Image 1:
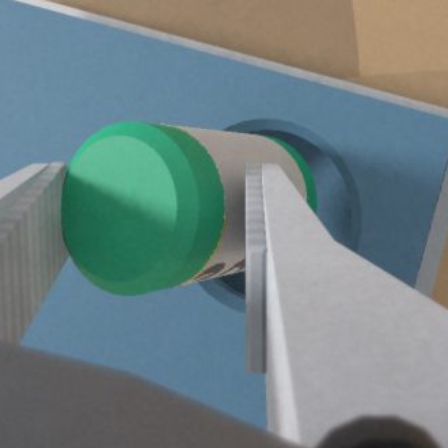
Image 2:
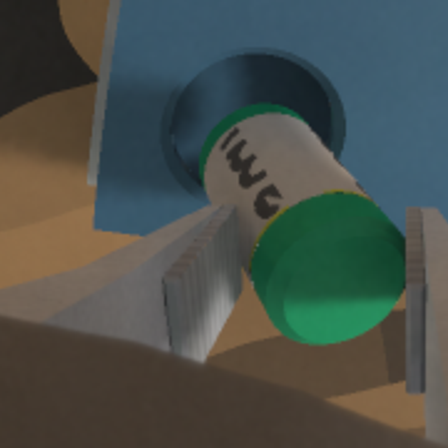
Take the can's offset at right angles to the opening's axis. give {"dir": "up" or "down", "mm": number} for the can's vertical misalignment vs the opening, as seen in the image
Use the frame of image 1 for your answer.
{"dir": "up", "mm": 3.1}
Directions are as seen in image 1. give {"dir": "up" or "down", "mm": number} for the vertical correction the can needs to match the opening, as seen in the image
{"dir": "down", "mm": 3.1}
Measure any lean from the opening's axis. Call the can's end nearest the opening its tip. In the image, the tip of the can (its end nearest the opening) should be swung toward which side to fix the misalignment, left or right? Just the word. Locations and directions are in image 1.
left
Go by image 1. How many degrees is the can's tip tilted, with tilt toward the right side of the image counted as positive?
12.0°
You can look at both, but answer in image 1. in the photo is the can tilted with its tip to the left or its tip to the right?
right
